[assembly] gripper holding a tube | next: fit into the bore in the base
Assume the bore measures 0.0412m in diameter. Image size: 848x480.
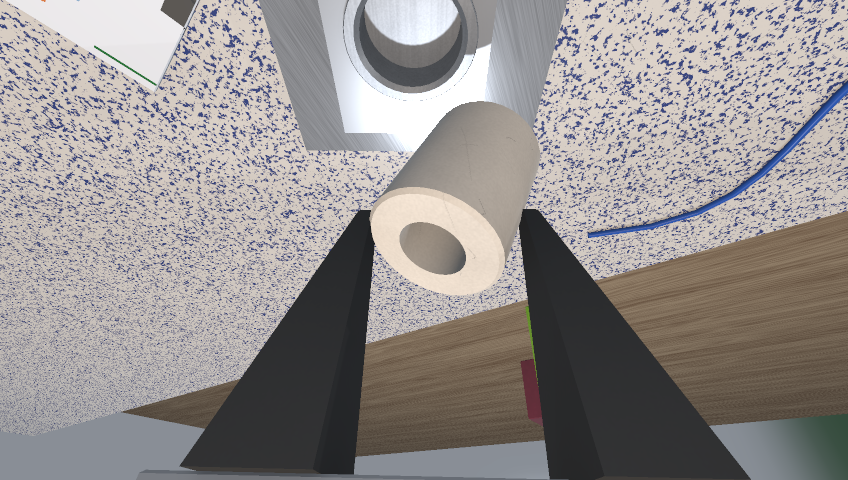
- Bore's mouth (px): (410, 40)
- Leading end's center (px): (483, 154)
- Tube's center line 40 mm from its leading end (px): (443, 228)
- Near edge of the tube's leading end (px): (489, 101)
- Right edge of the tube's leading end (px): (539, 163)
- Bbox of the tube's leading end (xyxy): [432, 101, 539, 199]
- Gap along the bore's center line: 48 mm
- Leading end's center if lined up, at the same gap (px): (403, 109)
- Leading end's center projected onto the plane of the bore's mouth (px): (474, 82)
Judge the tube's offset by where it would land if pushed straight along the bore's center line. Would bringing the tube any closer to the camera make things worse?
No
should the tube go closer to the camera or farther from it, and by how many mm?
closer to the camera, 19 mm
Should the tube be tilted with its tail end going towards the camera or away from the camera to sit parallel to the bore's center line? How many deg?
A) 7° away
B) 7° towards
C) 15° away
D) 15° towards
A
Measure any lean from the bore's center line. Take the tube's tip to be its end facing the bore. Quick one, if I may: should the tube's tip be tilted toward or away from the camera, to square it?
Toward
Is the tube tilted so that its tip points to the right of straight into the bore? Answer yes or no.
yes
